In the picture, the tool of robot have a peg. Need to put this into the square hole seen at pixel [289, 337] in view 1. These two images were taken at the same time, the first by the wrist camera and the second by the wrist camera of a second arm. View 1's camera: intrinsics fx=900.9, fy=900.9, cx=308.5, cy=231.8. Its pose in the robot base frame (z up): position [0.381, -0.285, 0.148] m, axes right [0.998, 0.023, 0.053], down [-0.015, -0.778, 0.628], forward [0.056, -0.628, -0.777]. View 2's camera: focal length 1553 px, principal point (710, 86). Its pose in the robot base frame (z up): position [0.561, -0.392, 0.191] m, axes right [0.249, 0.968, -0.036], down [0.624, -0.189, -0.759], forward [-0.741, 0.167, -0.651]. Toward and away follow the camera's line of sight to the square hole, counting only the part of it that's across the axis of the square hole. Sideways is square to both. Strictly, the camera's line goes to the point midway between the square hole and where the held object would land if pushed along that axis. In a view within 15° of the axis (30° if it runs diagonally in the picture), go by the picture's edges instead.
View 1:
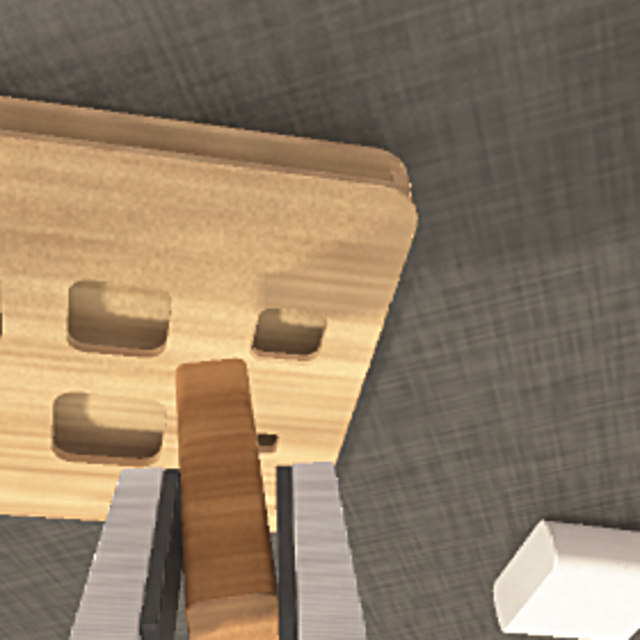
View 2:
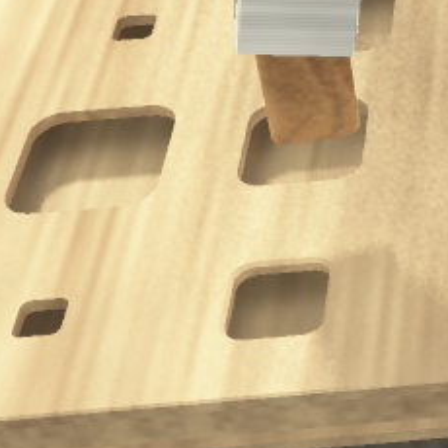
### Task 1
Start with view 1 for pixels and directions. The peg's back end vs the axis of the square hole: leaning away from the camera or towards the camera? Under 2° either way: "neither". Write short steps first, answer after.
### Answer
Leading end at (212, 385)
30 mm back along its center line: (224, 519)
If it were straight, that would be at (206, 529)
The difference has a component of 8.0 px towards the camera
At about 3.64 px/mm, that's 8.0 / 3.64 = 2.2 mm
Its back end leans asin(2.2 / 30) = 4° that way, so its leading end points away from the camera
Answer: towards
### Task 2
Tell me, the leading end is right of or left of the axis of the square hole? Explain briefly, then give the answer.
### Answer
Leading end at (212, 385), square hole at (289, 337)
Gap along the axis ≈ 22.7 mm
Pushed straight in, it lands at (215, 301)
Its miss has a component of 73.5 px left
Scale that way ≈ 4.81 px/mm
Offset = 73.5 / 4.81 = 15.3 mm
Answer: left
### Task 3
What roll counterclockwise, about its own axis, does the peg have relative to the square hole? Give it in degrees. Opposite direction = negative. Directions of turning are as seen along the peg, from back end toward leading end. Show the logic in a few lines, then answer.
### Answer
Across its leading end, its midline runs from (176, 389) to (247, 381)
Matched to the square hole, that would run from (176, 384) to (247, 386)
So it's rolled about 11° counterclockwise
Answer: 11
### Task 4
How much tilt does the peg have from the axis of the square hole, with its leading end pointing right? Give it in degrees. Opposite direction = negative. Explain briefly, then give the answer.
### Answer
Leading end at (212, 385)
30 mm back along its center line: (224, 519)
If it were straight, that would be at (206, 529)
The difference has a component of 18.2 px right
At about 6.36 px/mm, that's 18.2 / 6.36 = 2.9 mm
Its back end leans asin(2.9 / 30) = 6° that way, so its leading end points left
Answer: -6
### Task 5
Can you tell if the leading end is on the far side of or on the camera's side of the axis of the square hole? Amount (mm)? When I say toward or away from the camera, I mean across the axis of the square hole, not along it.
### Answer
camera's side, 10.9 mm
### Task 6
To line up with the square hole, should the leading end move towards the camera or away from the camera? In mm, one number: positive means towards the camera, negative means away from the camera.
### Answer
-10.9
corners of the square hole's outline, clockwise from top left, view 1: (260, 308), (331, 316), (317, 364), (249, 358)
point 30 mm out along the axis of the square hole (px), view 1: (295, 453)
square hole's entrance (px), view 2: (276, 297)
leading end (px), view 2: (313, 110)
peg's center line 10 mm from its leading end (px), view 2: (305, 63)
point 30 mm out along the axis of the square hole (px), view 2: (230, 155)
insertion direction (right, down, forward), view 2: [0.04, 0.76, 0.65]
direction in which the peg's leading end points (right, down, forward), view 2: [-0.06, 0.71, 0.71]
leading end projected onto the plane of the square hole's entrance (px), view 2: (341, 215)
